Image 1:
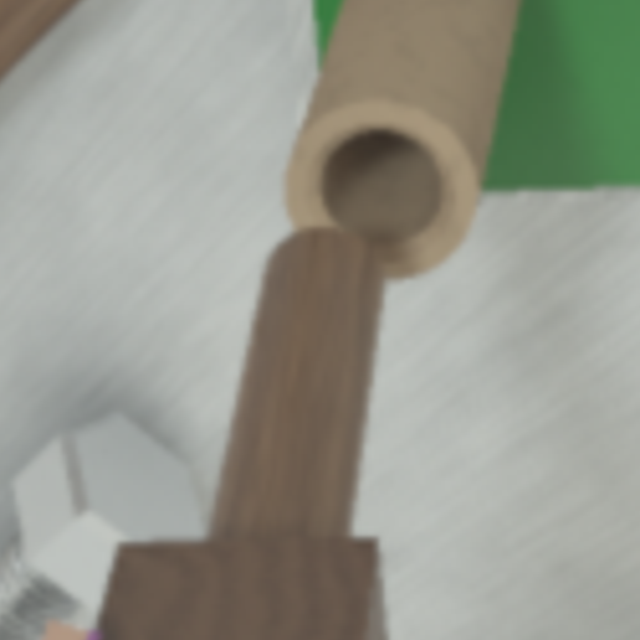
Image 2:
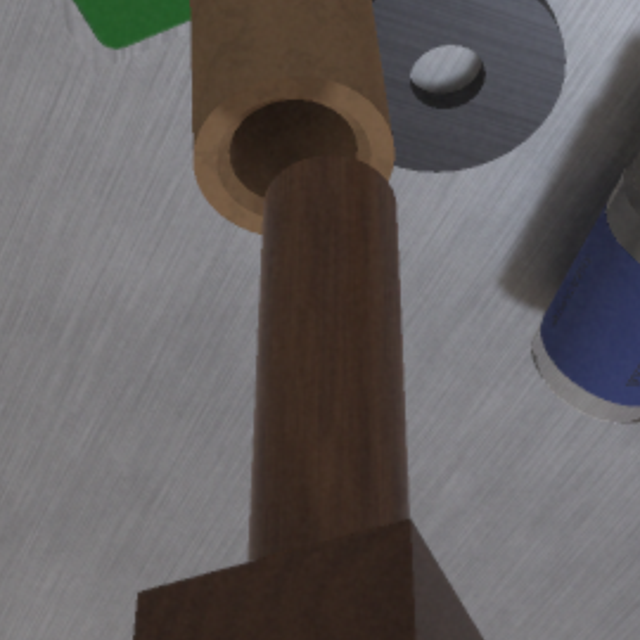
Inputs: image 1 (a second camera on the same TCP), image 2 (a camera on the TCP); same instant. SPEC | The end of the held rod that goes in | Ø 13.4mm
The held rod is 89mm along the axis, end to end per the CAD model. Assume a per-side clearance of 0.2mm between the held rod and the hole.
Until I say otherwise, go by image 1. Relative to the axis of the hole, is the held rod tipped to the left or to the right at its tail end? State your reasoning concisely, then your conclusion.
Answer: Tip at x=325, y=274
50 mm back along its center line: x=268, y=599
If it were straight, that would be at x=232, y=587
The difference has a component of 37.8 px to the right
At about 11.09 px/mm, that's 37.8 / 11.09 = 3.4 mm
Its tail end leans asin(3.4 / 50) = 4° that way, so its tip points to the left
Answer: Right

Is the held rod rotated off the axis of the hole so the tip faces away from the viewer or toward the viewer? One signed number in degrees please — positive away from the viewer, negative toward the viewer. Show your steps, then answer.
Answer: If it were straight, the held rod would be seen about 34° from end-on
It's seen about 34° from end-on
Its tail end leans 34 - 34 = 0°
Answer: 0

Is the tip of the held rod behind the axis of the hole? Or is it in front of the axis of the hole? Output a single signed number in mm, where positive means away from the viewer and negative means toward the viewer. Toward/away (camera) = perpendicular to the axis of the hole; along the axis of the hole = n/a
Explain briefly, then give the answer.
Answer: Image 1: tip at x=325, y=274, hole at x=379, y=195
Image 2: tip at x=330, y=199, hole at x=294, y=160
Let g be the gap along the axis, d the offset away from image 1's camera, and s the offset to the right in image 1
s ≈ -3.3 mm
In image 1 it looks 9.1 mm out along the axis: 0.51 g + 0.86 d + 0.01 s = 9.1
In image 2 it looks 4.2 mm out along the axis: 0.61 g - 0.79 d + 0.01 s = 4.2
Solving: g = 11.7 mm, d = 3.7 mm
Answer: +3.7

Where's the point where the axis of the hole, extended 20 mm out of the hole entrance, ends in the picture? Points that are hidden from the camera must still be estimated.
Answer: x=351, y=298

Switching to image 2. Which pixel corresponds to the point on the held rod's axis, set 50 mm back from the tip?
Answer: x=329, y=594

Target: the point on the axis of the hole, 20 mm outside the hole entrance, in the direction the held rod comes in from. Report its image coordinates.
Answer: x=304, y=285

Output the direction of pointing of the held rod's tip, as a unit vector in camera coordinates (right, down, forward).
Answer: [0.00, -0.73, 0.69]

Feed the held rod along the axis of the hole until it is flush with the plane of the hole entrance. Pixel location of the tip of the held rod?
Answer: x=322, y=130

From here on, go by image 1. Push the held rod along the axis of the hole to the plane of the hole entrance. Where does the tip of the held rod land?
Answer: x=342, y=216
